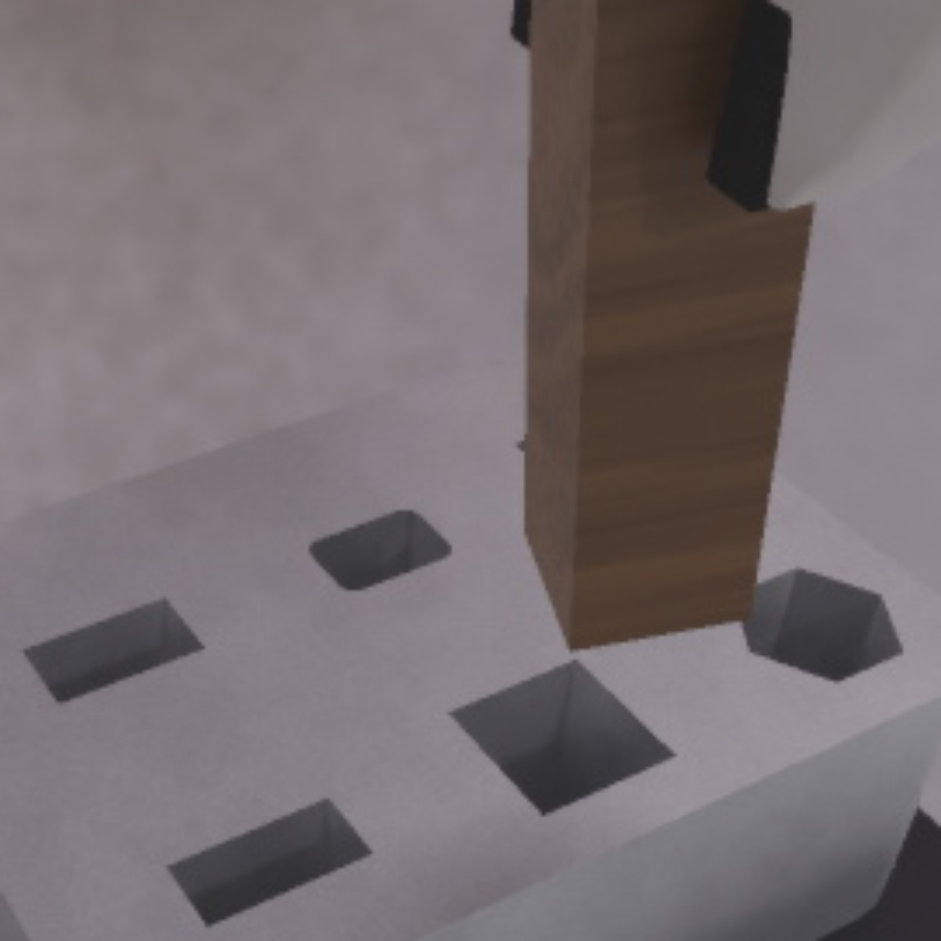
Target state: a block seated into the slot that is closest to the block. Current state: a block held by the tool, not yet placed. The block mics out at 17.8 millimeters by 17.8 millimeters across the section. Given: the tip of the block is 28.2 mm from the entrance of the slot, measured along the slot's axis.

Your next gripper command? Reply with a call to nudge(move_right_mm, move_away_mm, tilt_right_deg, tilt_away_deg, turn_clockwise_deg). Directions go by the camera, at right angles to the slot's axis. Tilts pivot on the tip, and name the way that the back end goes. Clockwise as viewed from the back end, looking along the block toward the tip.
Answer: nudge(-4.3, 4.0, 5, 5, -21)

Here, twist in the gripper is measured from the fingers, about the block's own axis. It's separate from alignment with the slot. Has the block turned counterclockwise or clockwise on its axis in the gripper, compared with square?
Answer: clockwise

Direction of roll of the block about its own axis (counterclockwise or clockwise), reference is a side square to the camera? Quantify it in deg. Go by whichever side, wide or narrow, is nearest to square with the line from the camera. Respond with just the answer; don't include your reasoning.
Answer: counterclockwise, 20 deg
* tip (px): x=633, y=574
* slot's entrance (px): x=560, y=734
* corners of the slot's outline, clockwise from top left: x=448, y=712, x=576, y=659, x=676, y=756, x=543, y=816
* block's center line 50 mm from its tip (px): x=669, y=116
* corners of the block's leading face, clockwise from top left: x=523, y=532, x=692, y=501, x=750, y=619, x=569, y=652
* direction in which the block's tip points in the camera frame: [0.13, 0.66, 0.74]
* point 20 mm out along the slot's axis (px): x=584, y=602
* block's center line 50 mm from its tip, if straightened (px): x=730, y=94
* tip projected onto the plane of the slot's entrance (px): x=594, y=765
